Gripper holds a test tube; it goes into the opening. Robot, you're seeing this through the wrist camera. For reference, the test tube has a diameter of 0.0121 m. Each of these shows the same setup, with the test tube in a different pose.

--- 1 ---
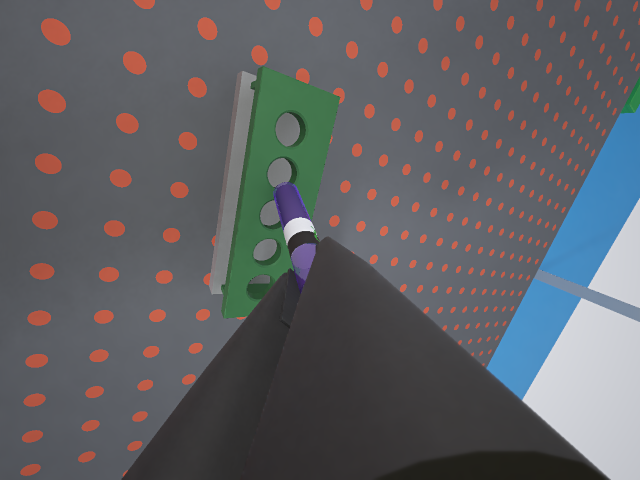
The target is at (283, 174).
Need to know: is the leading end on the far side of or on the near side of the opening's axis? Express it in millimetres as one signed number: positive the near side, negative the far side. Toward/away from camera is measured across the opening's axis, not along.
-4.0

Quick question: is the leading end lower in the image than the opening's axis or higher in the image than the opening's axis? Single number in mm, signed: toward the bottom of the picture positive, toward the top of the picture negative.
7.2

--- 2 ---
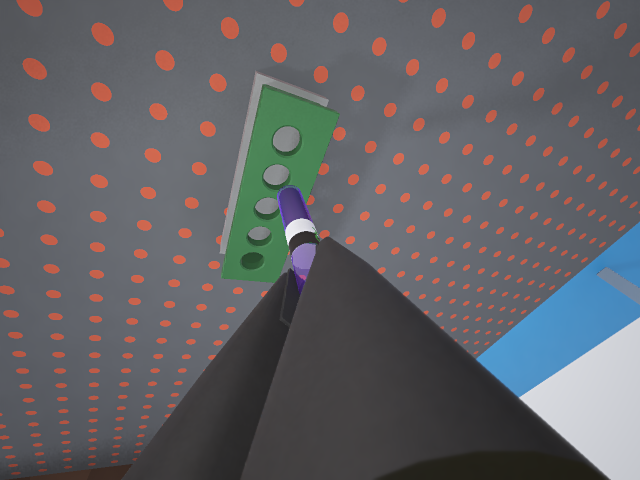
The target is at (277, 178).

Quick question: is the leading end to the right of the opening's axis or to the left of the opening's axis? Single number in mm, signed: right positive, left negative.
3.2

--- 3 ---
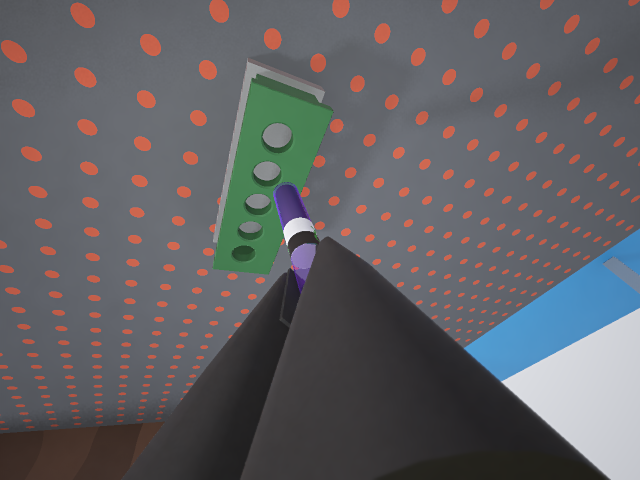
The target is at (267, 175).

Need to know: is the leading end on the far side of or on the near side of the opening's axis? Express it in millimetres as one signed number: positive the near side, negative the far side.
0.7

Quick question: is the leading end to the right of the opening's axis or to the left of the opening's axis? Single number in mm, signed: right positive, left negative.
7.5

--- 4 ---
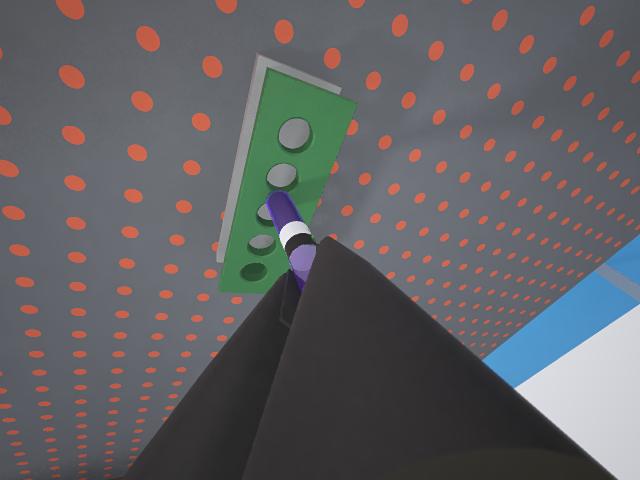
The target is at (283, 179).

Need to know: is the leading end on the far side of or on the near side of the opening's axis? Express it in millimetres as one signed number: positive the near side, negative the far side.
-9.2

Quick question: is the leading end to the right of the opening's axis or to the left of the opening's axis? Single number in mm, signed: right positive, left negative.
-5.6

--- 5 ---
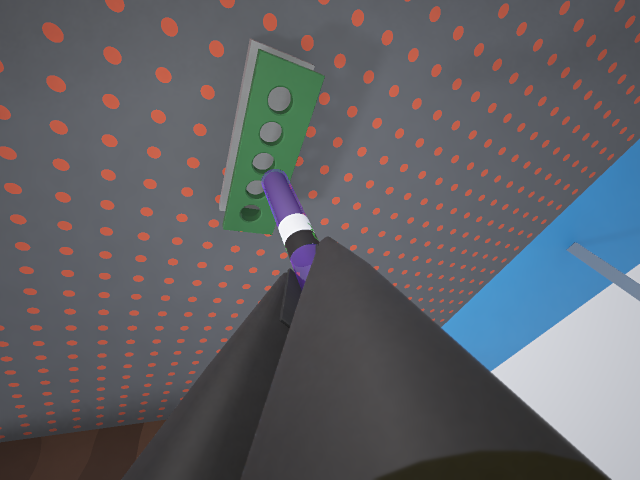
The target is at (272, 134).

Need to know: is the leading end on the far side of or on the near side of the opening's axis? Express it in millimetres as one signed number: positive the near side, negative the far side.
5.3

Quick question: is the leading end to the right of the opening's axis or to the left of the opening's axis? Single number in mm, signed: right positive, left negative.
-8.5

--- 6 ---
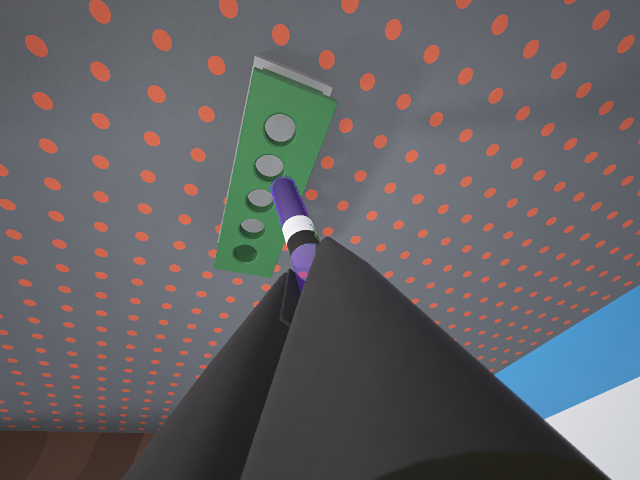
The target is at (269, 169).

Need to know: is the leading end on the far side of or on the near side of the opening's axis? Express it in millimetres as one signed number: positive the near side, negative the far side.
-0.1

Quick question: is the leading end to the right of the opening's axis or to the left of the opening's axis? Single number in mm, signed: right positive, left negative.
6.5

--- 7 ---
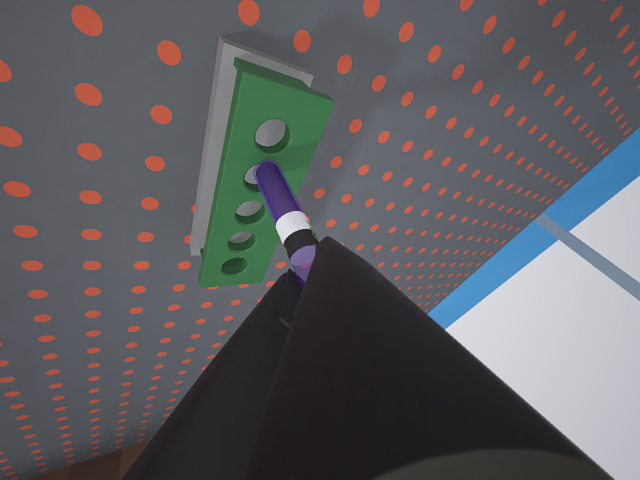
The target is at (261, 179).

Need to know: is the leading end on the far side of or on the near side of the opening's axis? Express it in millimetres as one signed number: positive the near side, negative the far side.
6.0

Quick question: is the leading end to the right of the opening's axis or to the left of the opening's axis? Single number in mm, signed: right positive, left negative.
3.9
